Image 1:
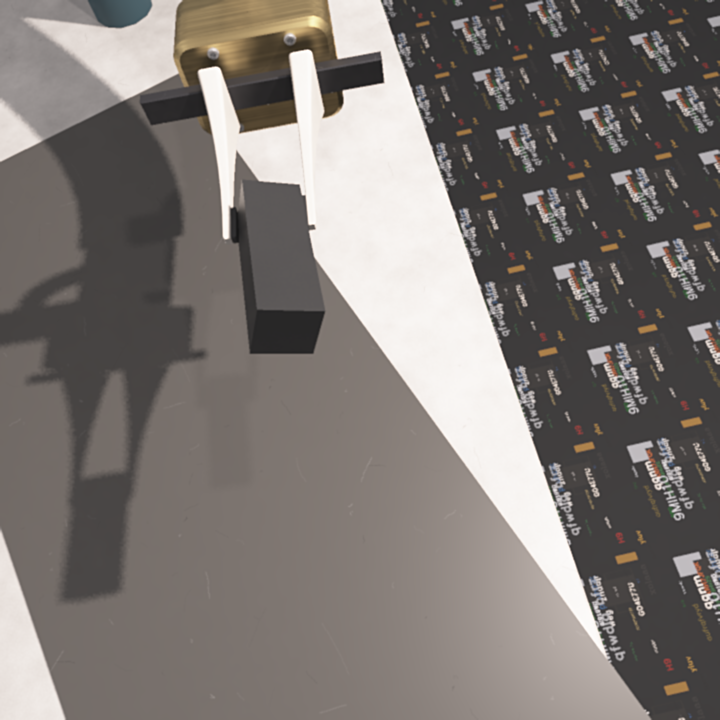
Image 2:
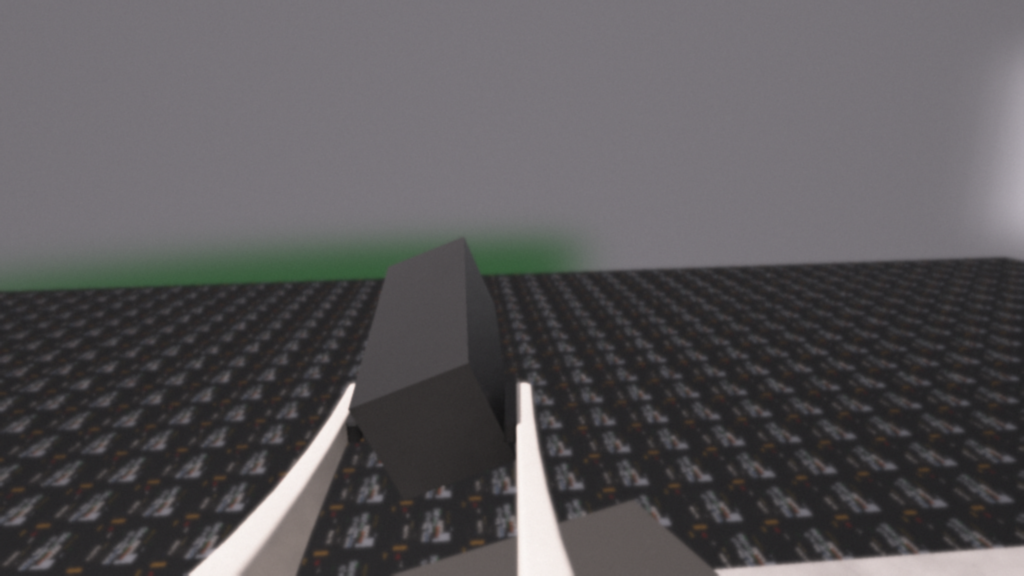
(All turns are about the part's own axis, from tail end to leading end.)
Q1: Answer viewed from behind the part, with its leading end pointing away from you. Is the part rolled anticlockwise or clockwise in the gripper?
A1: anticlockwise
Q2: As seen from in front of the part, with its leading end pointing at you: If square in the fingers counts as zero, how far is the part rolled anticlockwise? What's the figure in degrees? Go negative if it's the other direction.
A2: -21
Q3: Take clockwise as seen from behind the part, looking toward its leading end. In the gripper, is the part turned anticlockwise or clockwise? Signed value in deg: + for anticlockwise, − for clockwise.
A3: 21
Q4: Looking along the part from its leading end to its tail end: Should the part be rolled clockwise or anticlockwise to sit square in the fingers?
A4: anticlockwise
